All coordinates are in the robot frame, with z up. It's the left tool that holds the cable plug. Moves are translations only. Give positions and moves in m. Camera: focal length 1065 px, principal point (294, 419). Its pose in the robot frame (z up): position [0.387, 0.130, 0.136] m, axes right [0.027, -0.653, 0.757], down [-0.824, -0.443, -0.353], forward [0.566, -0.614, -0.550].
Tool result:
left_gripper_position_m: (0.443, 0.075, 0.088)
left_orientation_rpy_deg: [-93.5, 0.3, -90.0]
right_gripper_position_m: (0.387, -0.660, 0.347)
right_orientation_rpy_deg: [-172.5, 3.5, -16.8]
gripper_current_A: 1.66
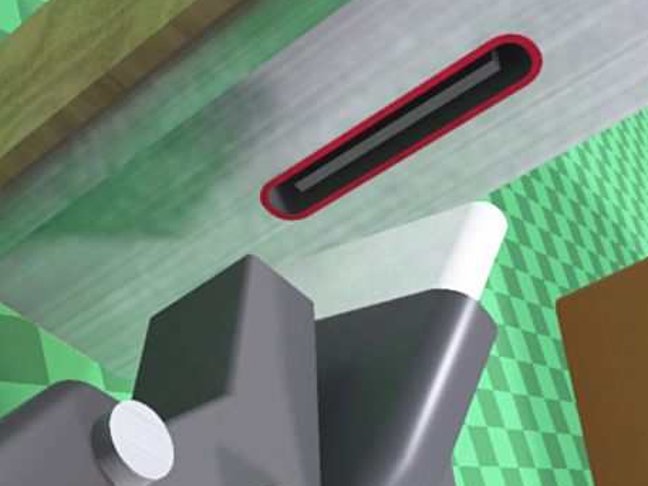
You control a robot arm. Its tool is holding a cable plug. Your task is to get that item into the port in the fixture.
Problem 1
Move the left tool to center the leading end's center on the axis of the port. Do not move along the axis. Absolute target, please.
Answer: (0.443, 0.077, 0.092)
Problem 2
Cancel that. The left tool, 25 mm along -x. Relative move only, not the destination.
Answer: (-0.025, 0.000, 0.000)
